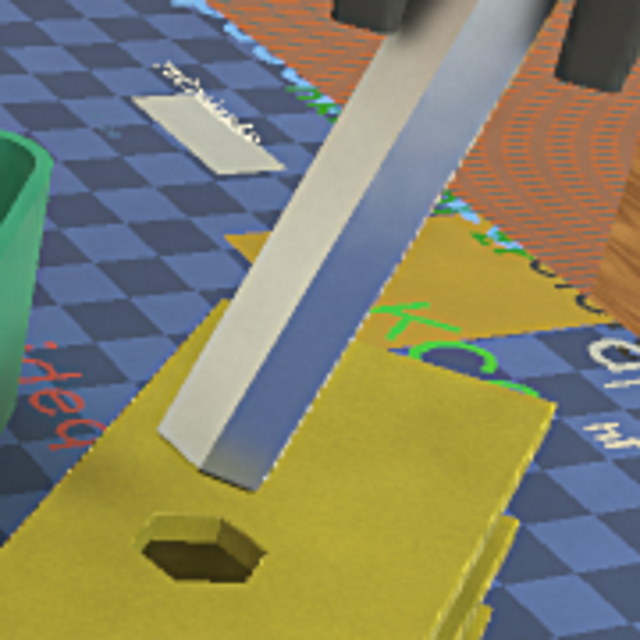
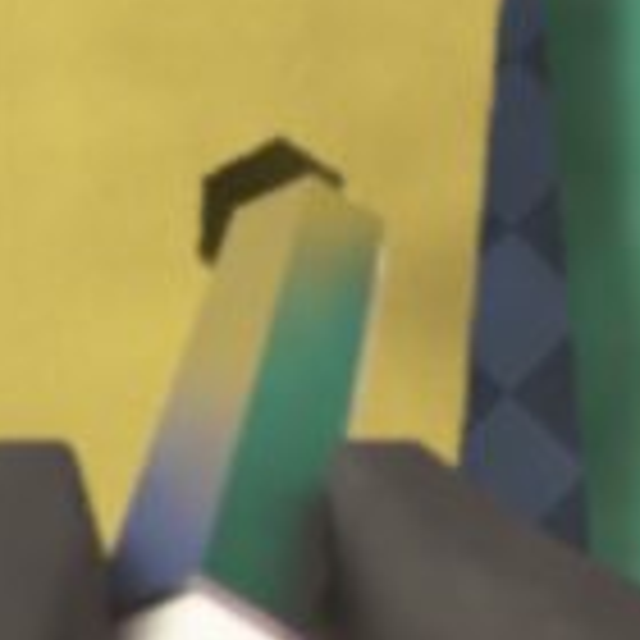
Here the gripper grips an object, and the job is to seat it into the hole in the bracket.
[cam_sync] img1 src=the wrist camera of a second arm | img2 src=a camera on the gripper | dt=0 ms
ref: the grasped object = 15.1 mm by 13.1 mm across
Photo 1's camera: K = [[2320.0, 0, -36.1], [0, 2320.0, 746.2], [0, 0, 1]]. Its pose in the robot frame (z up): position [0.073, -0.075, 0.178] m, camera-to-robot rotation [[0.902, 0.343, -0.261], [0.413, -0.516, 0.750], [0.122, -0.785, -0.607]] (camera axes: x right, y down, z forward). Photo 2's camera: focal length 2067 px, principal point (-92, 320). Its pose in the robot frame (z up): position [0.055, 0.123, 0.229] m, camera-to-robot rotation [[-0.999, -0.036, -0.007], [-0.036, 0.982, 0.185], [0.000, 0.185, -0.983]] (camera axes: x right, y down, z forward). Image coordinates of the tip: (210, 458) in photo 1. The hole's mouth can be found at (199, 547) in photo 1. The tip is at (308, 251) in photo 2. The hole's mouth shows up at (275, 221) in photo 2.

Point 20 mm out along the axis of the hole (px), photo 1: (232, 394)
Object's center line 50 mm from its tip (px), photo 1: (451, 57)
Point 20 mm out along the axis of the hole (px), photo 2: (316, 254)
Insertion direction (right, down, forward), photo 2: [0.00, -0.18, 0.98]
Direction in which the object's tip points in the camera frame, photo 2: [0.27, -0.40, 0.88]
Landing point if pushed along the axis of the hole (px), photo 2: (286, 233)
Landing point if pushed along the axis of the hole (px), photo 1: (193, 539)
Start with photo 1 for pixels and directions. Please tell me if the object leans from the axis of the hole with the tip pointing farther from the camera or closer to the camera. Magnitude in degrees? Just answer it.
Closer, 10 deg
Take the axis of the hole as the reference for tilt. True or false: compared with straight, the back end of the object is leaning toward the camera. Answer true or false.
false
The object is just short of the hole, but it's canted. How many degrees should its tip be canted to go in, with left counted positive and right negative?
-18°
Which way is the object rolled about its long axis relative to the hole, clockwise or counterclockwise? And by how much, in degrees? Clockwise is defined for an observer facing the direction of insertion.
Counterclockwise, 2 deg
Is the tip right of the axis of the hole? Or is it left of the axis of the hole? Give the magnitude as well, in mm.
Left, 1 mm
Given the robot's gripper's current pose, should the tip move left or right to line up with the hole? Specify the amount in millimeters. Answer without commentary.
Right, 1 mm
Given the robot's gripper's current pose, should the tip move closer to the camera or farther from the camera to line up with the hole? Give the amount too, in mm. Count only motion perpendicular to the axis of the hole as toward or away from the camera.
Closer, 1 mm
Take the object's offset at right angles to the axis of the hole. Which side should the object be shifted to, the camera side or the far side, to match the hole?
The camera side, 1 mm.
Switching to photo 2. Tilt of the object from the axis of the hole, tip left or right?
Right
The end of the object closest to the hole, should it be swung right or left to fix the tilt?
It should be swung left.
